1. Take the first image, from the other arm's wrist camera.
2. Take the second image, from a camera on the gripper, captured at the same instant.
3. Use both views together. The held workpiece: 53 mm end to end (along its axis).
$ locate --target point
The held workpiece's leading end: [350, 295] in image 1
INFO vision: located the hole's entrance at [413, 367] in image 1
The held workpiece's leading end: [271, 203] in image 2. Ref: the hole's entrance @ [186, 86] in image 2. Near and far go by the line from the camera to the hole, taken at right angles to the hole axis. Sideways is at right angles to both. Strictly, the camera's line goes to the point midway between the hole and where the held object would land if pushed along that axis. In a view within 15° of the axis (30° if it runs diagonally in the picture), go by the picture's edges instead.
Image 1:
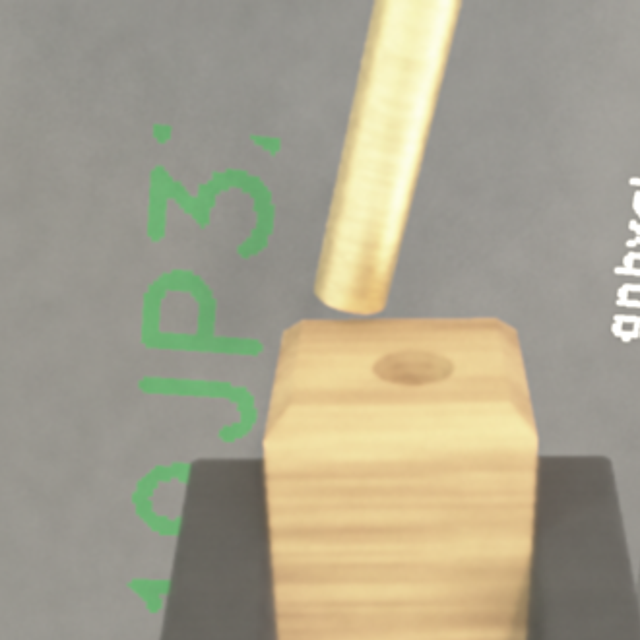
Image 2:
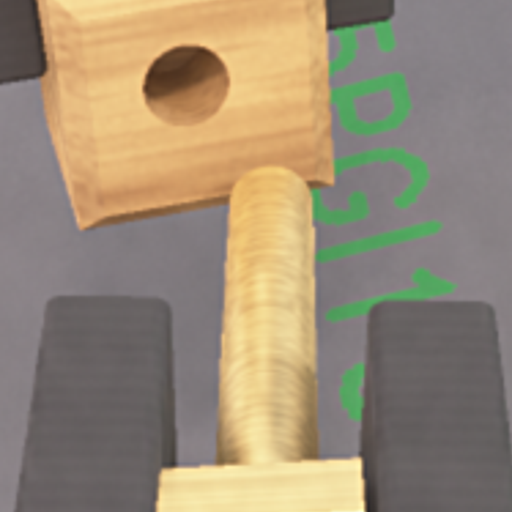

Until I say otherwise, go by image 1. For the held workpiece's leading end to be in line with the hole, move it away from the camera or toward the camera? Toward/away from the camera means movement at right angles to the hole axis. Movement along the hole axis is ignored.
toward
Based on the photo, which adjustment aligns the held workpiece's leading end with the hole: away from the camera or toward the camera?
toward
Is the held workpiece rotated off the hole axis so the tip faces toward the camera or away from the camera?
away
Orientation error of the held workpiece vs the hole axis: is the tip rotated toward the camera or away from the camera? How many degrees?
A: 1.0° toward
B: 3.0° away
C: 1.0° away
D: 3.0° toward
B
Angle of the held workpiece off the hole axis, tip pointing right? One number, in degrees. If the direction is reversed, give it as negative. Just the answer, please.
-13.6
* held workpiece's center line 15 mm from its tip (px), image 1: [385, 141]
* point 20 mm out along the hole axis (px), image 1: [413, 137]
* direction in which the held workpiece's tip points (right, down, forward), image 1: [-0.23, 0.80, 0.56]
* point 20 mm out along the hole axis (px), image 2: [240, 201]
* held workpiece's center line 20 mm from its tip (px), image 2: [269, 324]
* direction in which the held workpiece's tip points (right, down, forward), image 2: [0.02, -0.54, 0.84]
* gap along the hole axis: 2 mm
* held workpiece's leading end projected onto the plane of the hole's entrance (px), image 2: [264, 190]
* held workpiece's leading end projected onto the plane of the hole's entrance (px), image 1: [350, 318]
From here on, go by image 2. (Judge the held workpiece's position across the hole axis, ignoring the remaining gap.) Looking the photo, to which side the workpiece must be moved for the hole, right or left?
Left
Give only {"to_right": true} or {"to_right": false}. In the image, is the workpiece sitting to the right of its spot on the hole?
{"to_right": true}
